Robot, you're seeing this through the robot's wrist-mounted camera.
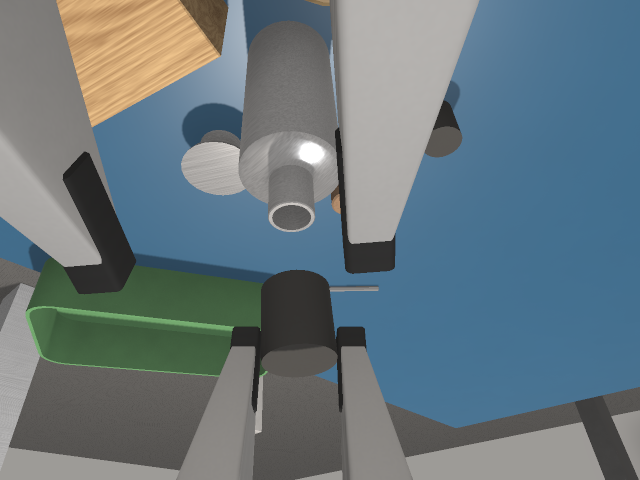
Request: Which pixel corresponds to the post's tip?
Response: [291, 217]
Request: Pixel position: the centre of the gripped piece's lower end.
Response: [295, 289]
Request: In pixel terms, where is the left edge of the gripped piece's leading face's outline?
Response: [261, 291]
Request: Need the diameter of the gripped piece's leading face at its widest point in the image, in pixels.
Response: 68
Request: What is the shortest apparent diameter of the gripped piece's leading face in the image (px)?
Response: 38
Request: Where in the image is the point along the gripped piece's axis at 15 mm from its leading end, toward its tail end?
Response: [298, 335]
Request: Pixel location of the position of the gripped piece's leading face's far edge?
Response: [295, 307]
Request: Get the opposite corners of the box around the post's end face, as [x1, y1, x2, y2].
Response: [267, 202, 315, 232]
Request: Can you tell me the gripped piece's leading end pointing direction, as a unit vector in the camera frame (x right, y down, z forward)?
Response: [-0.07, -0.76, 0.64]
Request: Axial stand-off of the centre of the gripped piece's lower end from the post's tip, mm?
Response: 30.6 mm
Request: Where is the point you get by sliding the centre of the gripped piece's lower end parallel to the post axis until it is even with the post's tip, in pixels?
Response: [293, 210]
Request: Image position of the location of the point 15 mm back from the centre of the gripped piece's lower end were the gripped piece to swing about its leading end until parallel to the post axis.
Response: [296, 336]
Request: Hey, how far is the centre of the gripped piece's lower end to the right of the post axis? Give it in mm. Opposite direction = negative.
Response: 0.7
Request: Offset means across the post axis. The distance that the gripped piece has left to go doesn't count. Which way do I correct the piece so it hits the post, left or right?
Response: left
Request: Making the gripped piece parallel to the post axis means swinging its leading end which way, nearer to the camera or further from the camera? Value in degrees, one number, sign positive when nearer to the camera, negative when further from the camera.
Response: 3
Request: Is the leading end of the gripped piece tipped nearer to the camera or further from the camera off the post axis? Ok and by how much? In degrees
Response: 3 degrees further
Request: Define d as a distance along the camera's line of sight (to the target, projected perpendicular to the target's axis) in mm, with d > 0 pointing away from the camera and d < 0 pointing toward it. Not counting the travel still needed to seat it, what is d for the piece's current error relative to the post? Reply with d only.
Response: -3.7
